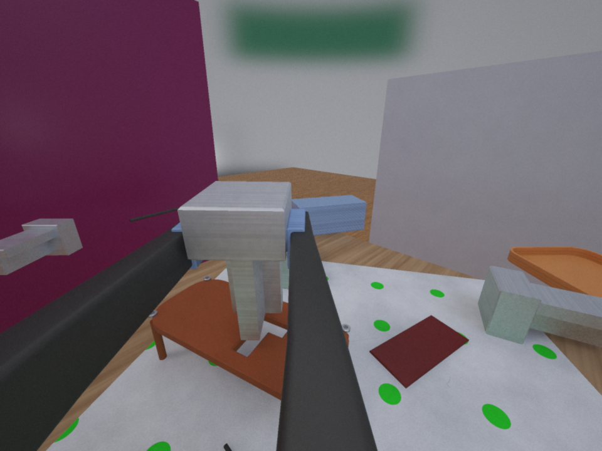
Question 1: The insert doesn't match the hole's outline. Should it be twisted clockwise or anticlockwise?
clockwise
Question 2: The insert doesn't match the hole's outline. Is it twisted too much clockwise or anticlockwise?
anticlockwise
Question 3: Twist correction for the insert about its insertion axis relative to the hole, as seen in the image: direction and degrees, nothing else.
clockwise 26°
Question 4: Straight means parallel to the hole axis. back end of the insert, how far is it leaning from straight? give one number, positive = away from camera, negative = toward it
-3°
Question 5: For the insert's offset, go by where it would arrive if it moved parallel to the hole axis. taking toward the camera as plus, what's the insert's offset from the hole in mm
-1.4 mm
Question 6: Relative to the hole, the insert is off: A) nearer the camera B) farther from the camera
B
